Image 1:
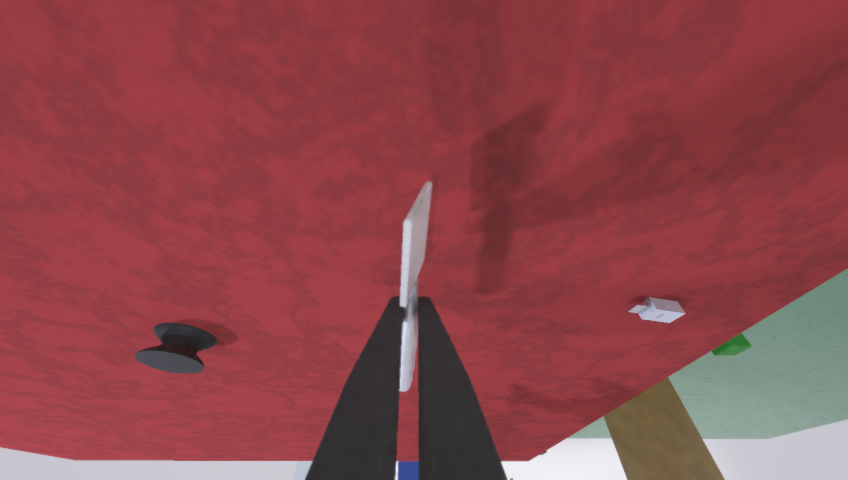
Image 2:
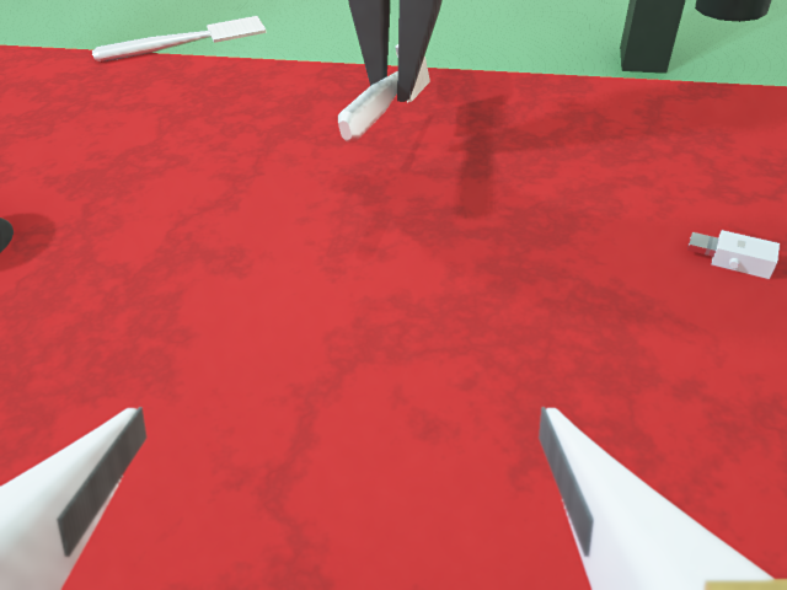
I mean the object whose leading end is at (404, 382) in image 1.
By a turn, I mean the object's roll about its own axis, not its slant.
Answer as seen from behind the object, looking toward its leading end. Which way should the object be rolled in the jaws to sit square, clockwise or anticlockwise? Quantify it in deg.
anticlockwise, 14.7 degrees
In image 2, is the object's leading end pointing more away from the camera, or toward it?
toward
